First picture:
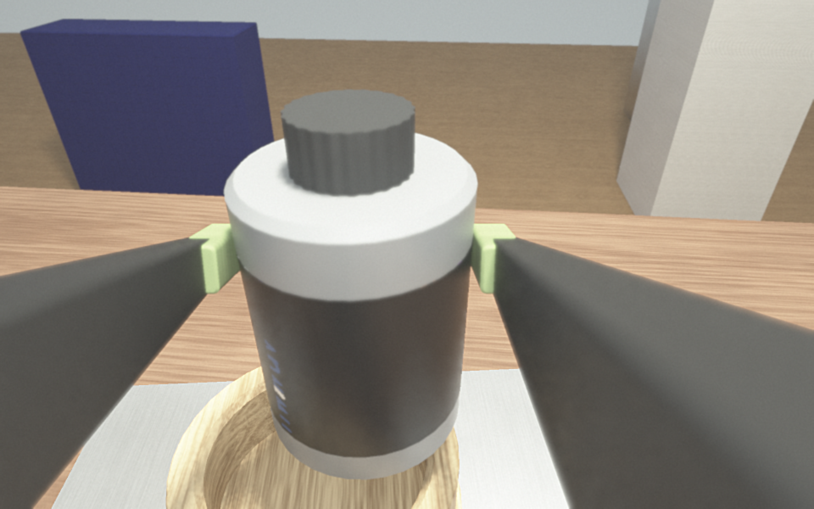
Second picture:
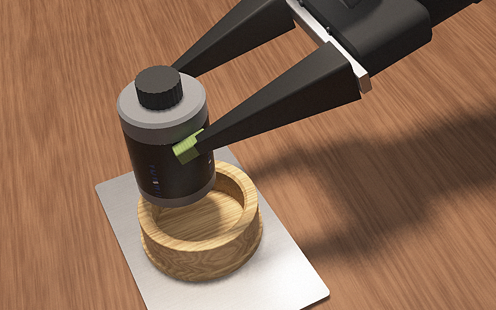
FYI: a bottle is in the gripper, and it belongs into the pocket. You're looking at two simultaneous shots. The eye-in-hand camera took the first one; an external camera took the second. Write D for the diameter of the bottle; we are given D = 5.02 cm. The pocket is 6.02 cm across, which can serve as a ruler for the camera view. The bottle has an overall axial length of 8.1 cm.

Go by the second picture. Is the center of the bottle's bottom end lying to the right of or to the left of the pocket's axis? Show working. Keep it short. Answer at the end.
Bottom at [177, 179], pocket at [197, 201]
Gap along the axis ≈ 11.0 mm
Pushed straight in, it lands at [179, 191]
Its miss has a component of 16.0 px left
Scale that way ≈ 1.55 px/mm
Offset = 16.0 / 1.55 = 10.3 mm
So: left

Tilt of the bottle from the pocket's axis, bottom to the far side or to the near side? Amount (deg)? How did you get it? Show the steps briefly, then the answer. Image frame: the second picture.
Bottom at [177, 179]
50 mm back along its center line: [165, 121]
If it were straight, that would be at [165, 121]
The difference has a component of 0.0 px to the far side
At about 1.12 px/mm, that's 0.0 / 1.12 = 0.0 mm
Its top leans asin(0.0 / 50) = 0° that way
So: 0°

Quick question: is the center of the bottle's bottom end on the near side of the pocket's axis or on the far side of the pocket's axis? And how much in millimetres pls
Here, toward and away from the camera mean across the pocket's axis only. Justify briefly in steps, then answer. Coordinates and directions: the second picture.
The second picture: bottom at [177, 179], pocket at [197, 201]
The first picture: bottom at [366, 400], pocket at [317, 449]
Let g be the gap along the axis, d the offset away from the second picture's camera, and s the offset to the right in the second picture
s ≈ -10.3 mm
In the second picture it looks 15.9 mm out along the axis: 0.66 g + 0.75 d + 0.02 s = 15.9
In the first picture it looks 9.6 mm out along the axis: 0.6 g - 0.36 d - 0.71 s = 9.6
Solving: g = 10.9 mm, d = 11.9 mm
So: 11.9 mm to the far side
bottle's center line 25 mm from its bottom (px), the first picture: [362, 332]
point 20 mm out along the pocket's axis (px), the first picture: [309, 400]
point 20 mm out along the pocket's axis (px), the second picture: [194, 180]
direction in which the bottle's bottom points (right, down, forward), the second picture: [0.05, 0.71, 0.70]
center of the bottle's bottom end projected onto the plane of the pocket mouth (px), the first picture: [368, 426]

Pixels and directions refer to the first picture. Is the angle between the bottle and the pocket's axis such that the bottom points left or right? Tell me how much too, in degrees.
0°

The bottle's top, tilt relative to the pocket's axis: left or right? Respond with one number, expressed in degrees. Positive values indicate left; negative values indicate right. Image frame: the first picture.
0
